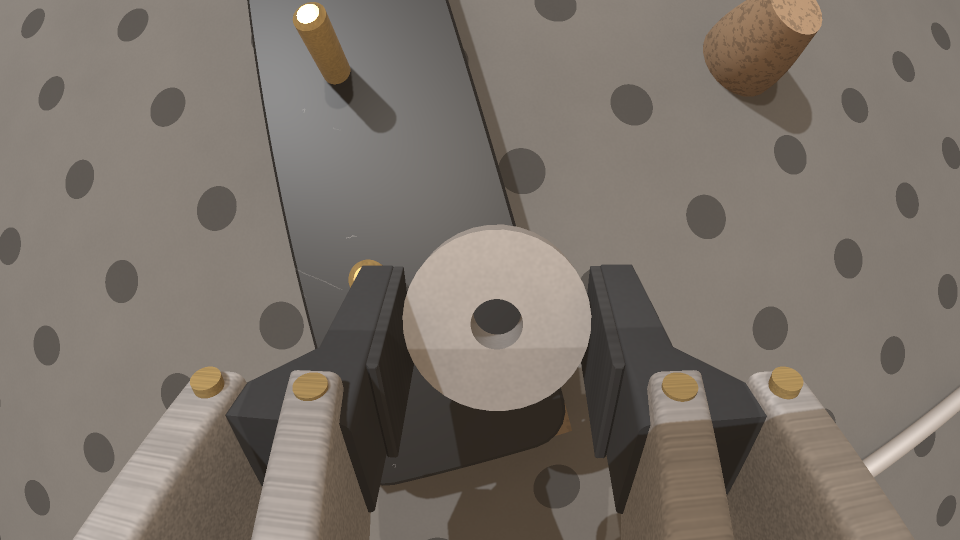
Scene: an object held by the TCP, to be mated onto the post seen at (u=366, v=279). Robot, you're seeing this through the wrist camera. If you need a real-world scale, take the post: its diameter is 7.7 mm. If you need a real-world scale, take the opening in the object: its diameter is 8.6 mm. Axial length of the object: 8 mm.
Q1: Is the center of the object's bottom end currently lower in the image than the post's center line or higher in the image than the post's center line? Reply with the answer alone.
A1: lower

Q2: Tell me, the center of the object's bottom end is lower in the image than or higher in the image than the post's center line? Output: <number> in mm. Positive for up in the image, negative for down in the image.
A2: -6.1

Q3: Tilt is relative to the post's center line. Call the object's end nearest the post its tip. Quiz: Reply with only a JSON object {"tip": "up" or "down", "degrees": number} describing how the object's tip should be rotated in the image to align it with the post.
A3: {"tip": "down", "degrees": 15}

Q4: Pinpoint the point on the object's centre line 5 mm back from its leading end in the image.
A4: [497, 319]

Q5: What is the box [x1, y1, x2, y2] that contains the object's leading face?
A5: [410, 224, 583, 391]

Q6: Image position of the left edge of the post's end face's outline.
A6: [353, 278]

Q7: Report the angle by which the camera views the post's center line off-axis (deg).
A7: 10°

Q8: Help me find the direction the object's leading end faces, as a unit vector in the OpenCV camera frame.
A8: [0.04, -0.18, 0.98]

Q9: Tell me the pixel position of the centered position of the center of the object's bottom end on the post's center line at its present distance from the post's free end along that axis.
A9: [361, 277]

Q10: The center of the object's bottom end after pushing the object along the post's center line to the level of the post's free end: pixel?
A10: [495, 311]

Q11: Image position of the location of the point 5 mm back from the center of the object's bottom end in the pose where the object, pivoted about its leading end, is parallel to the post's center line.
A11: [499, 311]
